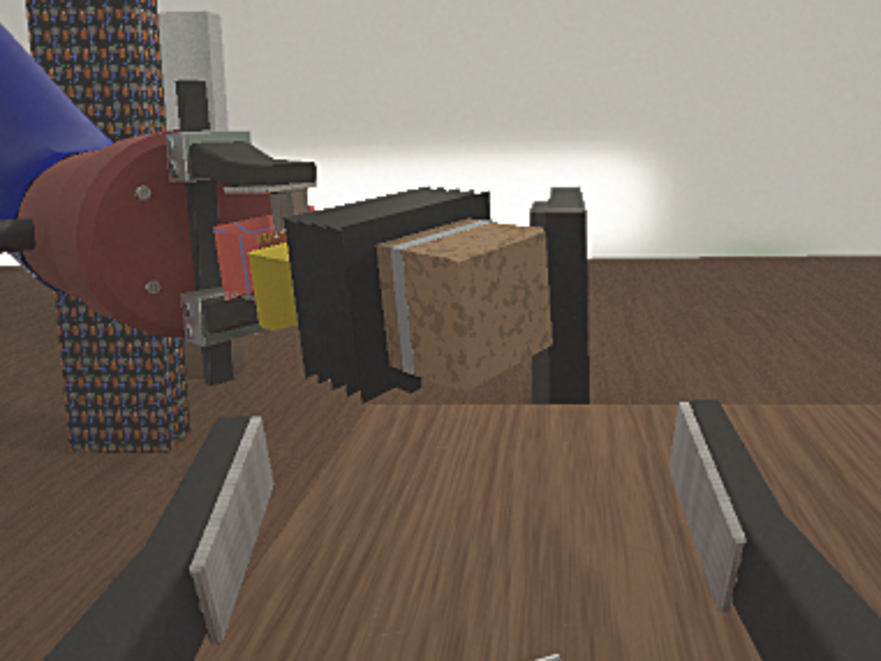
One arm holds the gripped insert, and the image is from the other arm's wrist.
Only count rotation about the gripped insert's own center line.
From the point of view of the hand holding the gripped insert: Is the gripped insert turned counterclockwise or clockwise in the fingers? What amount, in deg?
clockwise, 5 deg
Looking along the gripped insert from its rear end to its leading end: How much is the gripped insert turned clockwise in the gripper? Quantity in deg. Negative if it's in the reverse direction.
5
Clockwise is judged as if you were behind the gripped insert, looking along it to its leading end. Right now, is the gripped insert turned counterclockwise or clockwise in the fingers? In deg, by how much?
clockwise, 5 deg
